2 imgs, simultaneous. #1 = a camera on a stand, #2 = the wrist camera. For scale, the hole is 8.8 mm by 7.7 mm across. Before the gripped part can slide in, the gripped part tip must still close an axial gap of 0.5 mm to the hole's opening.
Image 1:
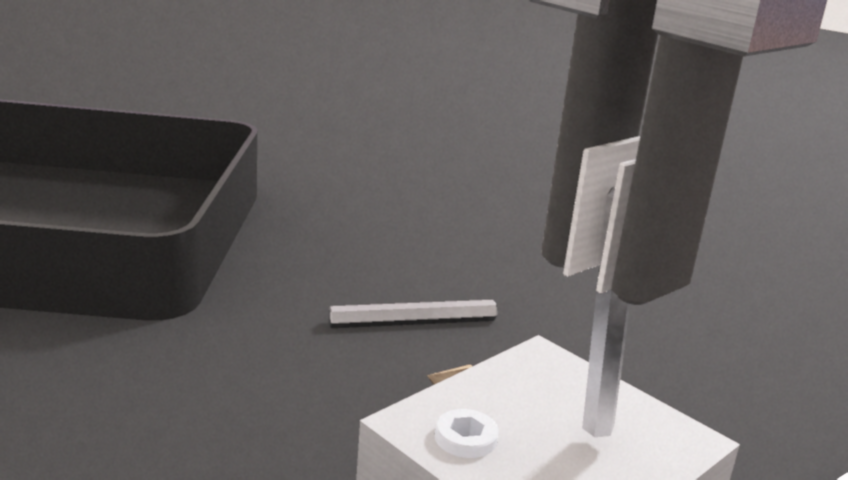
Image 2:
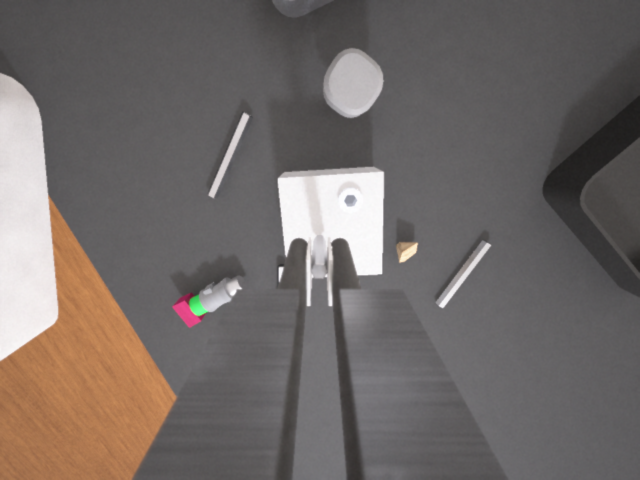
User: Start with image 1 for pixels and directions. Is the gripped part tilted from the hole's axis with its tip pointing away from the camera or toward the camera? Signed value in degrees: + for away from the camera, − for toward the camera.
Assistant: 5
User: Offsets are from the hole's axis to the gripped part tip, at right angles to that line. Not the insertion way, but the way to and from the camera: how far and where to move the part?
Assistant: 8.6 mm closer to the camera
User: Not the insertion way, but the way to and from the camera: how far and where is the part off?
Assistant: 8.6 mm too far from the camera
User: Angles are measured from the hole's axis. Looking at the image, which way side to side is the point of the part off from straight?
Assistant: Right
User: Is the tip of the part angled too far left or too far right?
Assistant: Too far right
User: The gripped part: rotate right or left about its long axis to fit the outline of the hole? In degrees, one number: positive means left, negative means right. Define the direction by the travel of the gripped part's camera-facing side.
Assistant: -7
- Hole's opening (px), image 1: (467, 426)
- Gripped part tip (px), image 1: (598, 428)
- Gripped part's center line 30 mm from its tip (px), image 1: (610, 325)
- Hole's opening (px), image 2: (350, 200)
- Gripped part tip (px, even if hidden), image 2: (319, 240)
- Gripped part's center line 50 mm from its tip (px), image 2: (319, 262)
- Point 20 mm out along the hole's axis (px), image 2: (354, 207)
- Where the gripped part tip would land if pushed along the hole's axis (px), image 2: (319, 240)
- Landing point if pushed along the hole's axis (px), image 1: (597, 430)
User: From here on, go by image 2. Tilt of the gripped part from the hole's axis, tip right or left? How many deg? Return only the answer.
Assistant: Left, 1°
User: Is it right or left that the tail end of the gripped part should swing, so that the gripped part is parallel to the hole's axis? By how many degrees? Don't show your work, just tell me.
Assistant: Left, 1°
